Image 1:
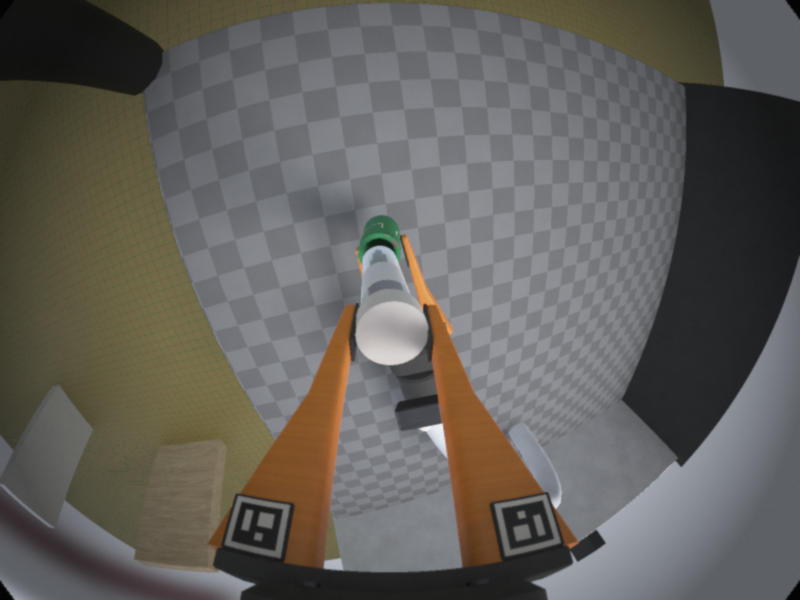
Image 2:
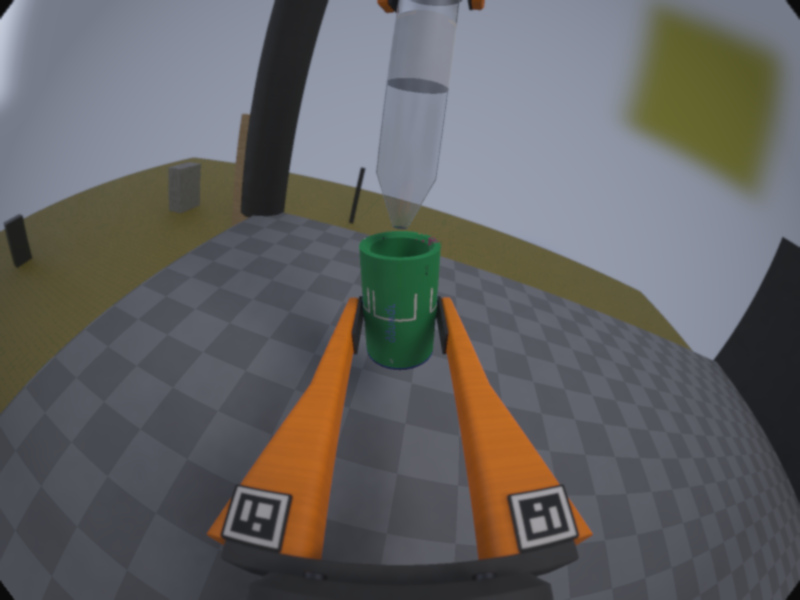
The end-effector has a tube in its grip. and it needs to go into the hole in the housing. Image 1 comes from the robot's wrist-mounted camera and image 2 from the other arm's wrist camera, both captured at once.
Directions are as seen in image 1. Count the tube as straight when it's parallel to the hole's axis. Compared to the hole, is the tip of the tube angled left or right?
Left.
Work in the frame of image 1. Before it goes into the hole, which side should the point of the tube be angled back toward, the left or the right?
It should be angled back toward the right.
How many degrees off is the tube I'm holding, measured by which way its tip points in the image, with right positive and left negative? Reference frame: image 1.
-4°
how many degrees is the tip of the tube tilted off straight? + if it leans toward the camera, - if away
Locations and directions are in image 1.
-7°
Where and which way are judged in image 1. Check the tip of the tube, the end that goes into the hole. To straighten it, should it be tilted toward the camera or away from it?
Toward the camera
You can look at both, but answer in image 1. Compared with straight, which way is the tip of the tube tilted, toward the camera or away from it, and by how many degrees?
Away from the camera, 7°
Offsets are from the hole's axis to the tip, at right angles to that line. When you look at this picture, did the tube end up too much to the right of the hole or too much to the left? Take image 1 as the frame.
left
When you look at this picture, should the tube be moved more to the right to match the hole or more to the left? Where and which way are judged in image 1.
right
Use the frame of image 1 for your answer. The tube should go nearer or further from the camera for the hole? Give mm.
Further, 2.3 mm.
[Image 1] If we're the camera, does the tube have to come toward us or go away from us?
away from us
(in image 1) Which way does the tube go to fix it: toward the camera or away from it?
Away from the camera, 2.3 mm.
